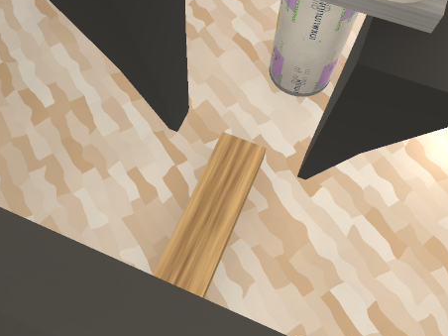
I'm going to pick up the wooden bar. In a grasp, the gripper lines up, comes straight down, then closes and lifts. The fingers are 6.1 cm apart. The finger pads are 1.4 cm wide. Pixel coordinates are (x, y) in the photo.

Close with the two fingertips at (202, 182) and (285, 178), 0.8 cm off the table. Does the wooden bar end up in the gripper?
No.
